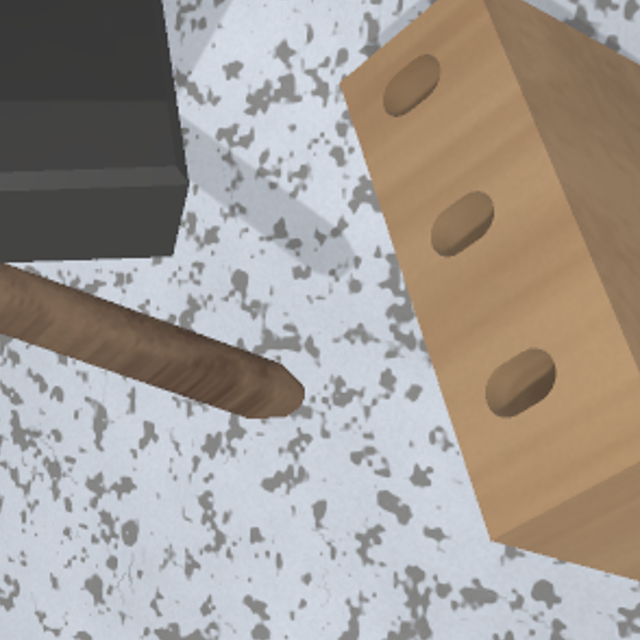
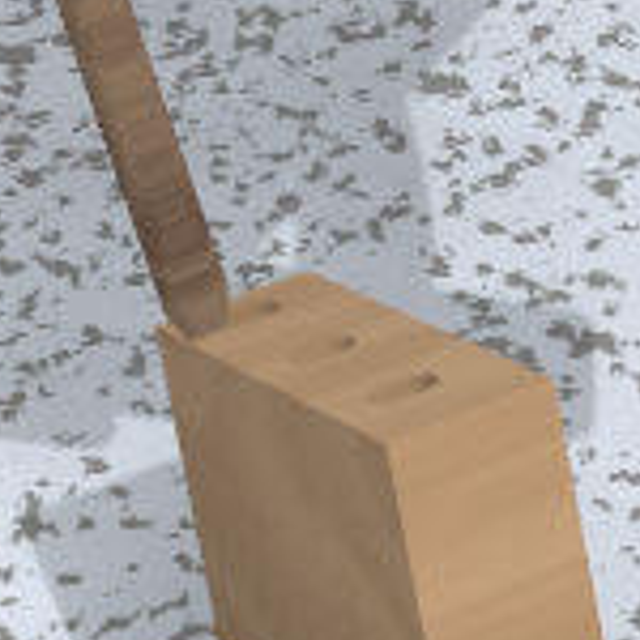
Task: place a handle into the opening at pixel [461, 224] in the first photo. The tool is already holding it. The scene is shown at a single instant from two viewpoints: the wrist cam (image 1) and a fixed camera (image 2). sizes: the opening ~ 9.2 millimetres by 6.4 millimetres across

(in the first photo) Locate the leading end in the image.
[291, 400]
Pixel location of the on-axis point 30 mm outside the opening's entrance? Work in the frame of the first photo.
[278, 146]
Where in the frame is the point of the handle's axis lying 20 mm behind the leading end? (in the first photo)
[147, 349]
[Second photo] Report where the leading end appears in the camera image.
[207, 331]
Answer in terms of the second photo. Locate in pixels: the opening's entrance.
[321, 349]
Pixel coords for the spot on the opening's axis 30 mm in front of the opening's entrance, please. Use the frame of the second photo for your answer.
[276, 119]
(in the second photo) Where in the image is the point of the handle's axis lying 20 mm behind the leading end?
[152, 172]
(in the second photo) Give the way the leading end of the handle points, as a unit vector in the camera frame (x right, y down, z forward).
[0.32, 0.95, 0.05]
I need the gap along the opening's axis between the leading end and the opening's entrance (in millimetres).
13.0
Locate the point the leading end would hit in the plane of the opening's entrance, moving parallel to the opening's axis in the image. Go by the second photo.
[228, 436]
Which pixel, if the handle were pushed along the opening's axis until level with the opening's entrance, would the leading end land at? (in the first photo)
[368, 424]
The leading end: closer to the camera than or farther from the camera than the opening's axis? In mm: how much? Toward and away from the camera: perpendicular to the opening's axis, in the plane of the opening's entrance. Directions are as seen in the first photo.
2.0 mm farther
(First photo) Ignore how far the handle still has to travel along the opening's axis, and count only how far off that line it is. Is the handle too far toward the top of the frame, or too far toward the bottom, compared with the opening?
Too far toward the bottom
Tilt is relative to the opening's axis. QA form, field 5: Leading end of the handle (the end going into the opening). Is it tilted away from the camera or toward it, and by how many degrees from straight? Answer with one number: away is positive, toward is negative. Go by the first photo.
-9°
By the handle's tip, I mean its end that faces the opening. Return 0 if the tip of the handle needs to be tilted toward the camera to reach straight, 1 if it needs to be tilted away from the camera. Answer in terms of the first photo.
1
